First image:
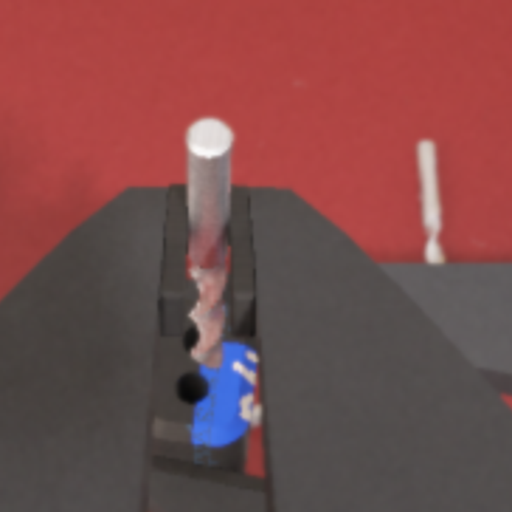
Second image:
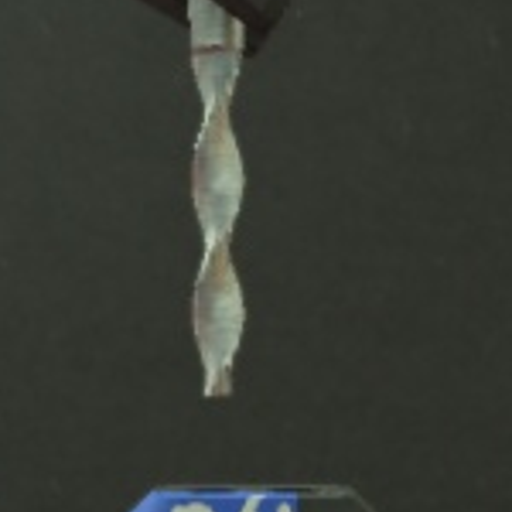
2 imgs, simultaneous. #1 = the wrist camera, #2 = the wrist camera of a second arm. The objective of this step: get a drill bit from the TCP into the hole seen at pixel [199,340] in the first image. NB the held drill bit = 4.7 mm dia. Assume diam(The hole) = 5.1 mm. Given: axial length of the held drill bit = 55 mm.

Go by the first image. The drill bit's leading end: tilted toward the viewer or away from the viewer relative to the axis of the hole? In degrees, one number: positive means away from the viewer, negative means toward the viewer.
0.0
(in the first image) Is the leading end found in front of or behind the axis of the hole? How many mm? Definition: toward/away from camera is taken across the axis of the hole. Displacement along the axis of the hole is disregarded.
in front, 7 mm
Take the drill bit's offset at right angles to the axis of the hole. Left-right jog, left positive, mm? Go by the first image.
1 mm
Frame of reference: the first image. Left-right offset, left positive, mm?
-1 mm
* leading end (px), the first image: (207, 359)
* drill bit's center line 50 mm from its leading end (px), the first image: (209, 160)
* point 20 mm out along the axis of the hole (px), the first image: (198, 276)
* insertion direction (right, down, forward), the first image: [-0.01, 0.52, 0.85]
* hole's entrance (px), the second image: (293, 490)
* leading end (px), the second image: (218, 394)
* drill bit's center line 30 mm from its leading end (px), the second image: (216, 56)
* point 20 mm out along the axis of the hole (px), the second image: (294, 275)
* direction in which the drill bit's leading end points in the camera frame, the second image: [0.00, 0.99, 0.15]
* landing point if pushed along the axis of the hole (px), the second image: (218, 492)
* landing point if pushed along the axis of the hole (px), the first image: (206, 385)
